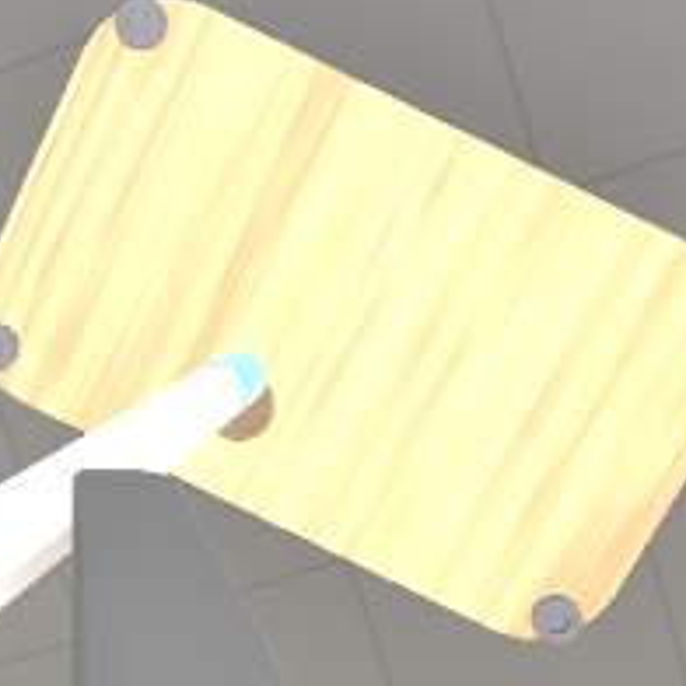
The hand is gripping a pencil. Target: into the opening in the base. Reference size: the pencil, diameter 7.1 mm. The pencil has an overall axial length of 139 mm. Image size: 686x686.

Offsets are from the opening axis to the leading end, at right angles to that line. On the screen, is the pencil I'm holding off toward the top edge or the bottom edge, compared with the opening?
top
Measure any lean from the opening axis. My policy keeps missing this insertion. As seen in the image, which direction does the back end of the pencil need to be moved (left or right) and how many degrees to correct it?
Right, 9.7 degrees
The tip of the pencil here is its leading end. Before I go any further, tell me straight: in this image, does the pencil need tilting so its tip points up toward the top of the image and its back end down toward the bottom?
Yes
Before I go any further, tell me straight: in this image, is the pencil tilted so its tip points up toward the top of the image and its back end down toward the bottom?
No
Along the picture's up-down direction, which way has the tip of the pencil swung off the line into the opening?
Downward
